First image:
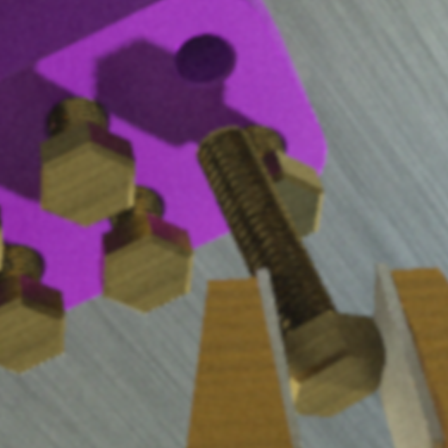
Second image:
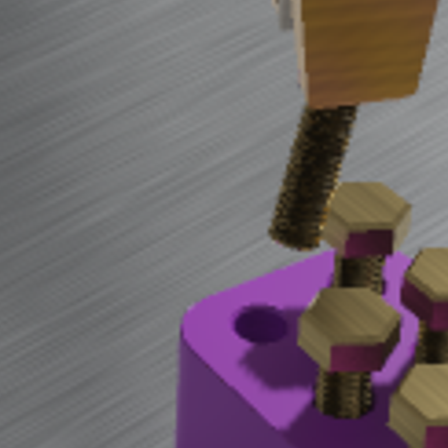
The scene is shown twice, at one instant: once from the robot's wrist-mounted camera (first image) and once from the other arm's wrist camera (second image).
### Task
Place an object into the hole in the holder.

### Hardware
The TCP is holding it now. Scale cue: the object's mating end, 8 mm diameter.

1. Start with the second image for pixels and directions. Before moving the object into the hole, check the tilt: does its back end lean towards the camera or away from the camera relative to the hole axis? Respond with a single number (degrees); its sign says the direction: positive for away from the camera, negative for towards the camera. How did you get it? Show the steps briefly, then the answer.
If it were straight, the object would be seen about 54° from end-on
It's seen about 68° from end-on
Its back end leans 68 - 54 = 14° away from the camera, so its tip points towards the camera
Answer: 14

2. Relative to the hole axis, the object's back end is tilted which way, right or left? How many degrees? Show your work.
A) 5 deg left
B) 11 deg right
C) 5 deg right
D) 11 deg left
Tip at (293, 240)
20 mm back along its center line: (328, 115)
If it were straight, that would be at (302, 124)
The difference has a component of 26.3 px right
At about 7.08 px/mm, that's 26.3 / 7.08 = 3.7 mm
Its back end leans asin(3.7 / 20) = 11° that way, so its tip points left
Answer: B
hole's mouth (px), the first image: (204, 60)
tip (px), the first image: (222, 145)
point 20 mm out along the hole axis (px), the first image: (230, 142)
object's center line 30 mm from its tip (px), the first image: (310, 327)
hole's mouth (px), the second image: (260, 323)
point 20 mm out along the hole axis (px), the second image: (268, 214)
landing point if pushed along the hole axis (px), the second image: (286, 322)
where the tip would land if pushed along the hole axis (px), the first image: (202, 84)

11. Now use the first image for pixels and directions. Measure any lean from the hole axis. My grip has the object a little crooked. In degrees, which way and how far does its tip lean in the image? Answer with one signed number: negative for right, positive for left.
6°

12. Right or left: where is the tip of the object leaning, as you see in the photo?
left
